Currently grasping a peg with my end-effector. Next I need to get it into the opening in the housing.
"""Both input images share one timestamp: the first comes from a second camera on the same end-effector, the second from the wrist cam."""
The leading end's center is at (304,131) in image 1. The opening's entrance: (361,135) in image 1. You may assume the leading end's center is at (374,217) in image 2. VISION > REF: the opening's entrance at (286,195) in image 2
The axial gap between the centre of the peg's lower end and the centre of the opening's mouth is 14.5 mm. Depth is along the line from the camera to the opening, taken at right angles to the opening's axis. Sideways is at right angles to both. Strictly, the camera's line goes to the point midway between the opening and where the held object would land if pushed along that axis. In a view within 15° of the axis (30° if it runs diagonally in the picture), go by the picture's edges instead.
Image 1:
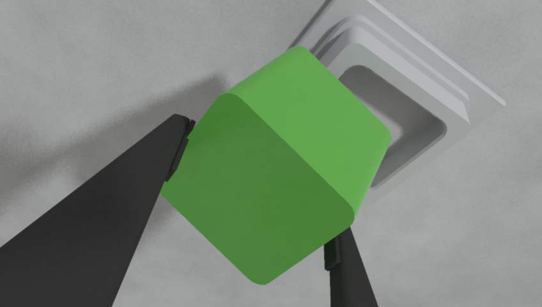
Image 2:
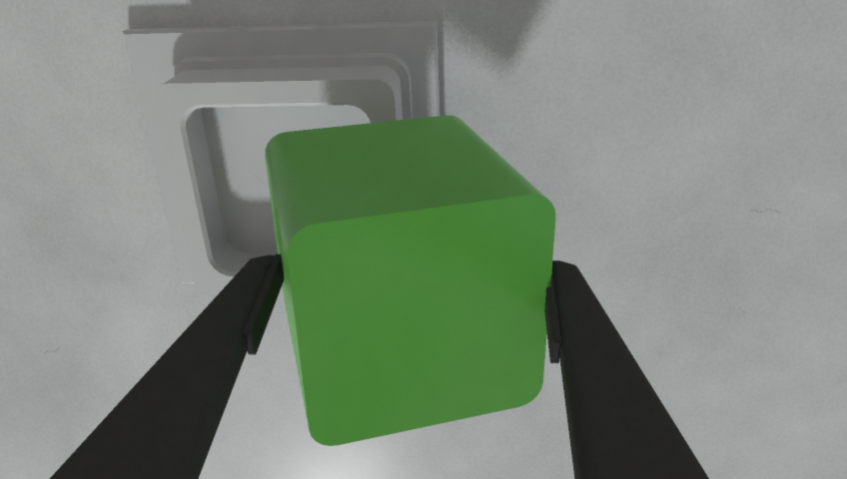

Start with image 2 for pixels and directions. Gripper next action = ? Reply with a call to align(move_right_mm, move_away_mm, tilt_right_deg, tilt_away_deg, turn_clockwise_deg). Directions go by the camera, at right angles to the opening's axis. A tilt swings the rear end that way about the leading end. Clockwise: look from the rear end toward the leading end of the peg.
align(-19.0, 11.8, -18, 9, -1)

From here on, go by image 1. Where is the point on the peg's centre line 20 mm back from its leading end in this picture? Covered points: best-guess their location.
(279,159)

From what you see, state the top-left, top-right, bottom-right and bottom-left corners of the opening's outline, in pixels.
(355,61), (450,129), (367,194), (280,141)

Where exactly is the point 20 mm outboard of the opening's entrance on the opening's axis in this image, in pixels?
(362,175)

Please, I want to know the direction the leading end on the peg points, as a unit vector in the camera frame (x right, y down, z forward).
[0.41, -0.44, 0.80]

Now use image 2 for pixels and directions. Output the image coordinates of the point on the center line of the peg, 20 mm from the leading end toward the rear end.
(397,263)

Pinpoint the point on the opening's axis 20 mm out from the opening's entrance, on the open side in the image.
(261,235)

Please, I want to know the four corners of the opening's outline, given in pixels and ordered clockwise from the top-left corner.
(180,109), (368,105), (382,274), (214,273)

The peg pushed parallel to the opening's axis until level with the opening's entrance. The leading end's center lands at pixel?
(383,189)

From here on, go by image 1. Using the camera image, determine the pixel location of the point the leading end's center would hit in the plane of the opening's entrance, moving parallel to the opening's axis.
(308,104)
